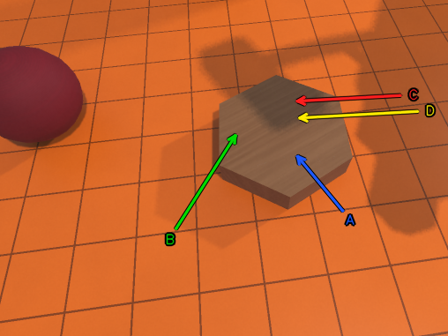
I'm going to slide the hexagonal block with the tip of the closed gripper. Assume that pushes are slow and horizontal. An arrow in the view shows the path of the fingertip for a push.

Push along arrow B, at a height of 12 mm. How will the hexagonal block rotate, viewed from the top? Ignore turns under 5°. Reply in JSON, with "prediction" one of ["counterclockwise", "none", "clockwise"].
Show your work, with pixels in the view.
The push goes from (176, 228) to (235, 135).
In the view, it goes mostly up.
The center of mass is at (281, 137). Projected to the push's height, it's at (282, 133).
The push's line passes left of the center of mass.
Pushing up, left of the center of mass, turns it clockwise.
Answer: {"prediction": "clockwise"}
